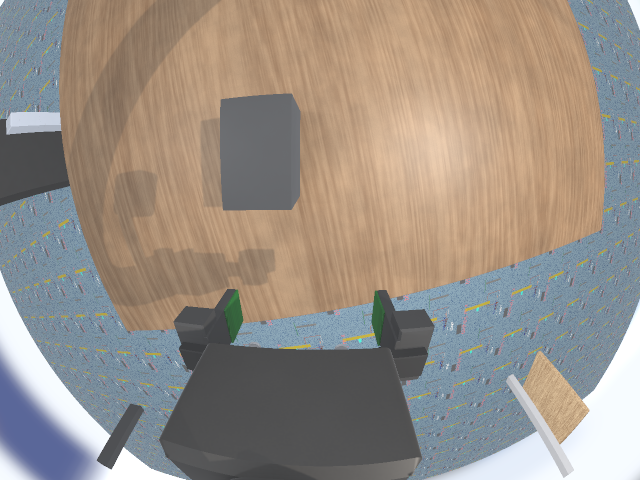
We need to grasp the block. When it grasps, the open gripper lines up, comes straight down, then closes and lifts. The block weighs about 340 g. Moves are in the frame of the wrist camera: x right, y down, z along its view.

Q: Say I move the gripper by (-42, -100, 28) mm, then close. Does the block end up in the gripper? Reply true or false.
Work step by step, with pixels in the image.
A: Open fingertips: (201, 160) and (304, 153)
Their height above the table: 83 mm
Way in: clear.
Between the pads: nothing. They close 9 mm short of it.
Answer: false

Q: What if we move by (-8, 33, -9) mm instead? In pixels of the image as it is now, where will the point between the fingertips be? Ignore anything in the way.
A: (291, 364)

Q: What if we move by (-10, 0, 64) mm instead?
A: (297, 287)

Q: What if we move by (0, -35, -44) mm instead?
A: (299, 250)

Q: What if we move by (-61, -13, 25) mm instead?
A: (222, 277)
